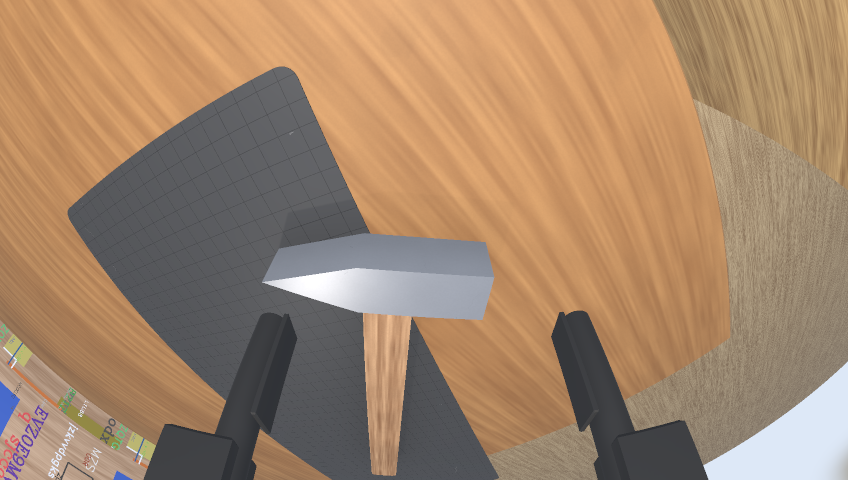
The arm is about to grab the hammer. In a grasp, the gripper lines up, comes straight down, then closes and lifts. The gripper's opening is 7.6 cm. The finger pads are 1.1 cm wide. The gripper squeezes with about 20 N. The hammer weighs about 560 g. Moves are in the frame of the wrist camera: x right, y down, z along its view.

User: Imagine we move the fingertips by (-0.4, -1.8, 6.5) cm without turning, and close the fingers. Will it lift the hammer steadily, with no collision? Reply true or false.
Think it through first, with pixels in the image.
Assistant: Open fingertips: (333, 255) and (498, 254)
Their height above the table: 1.6 cm
Way in: a finger hits the hammer at (328, 271).
Answer: false
